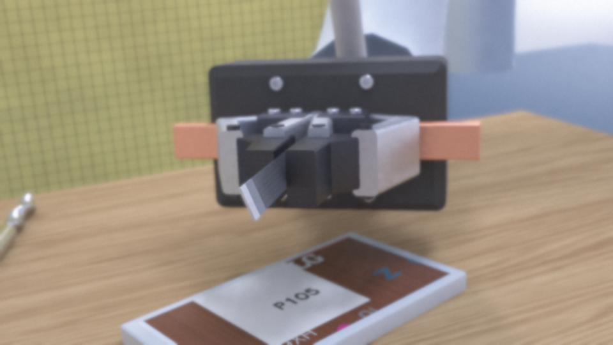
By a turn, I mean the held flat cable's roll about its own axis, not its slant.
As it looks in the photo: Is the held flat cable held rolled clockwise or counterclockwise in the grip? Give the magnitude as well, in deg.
counterclockwise, 23 degrees
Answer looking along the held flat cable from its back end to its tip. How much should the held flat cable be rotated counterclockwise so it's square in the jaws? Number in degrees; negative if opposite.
+23
